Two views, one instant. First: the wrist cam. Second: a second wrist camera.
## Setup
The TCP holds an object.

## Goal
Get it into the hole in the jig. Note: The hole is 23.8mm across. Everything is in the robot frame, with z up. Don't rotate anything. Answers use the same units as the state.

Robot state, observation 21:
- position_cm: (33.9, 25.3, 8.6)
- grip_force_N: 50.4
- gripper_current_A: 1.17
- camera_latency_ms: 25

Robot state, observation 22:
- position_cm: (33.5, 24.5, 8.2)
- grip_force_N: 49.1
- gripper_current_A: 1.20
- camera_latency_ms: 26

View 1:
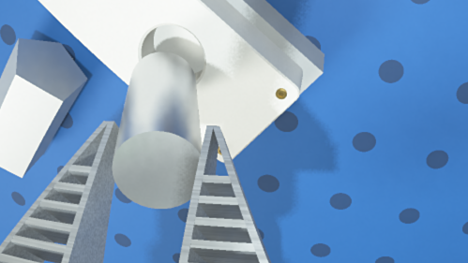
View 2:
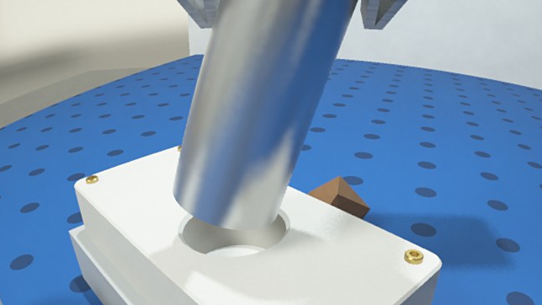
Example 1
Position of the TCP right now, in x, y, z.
(33.5, 24.5, 8.2)

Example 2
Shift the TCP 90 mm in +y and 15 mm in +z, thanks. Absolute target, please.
(33.5, 33.5, 9.7)
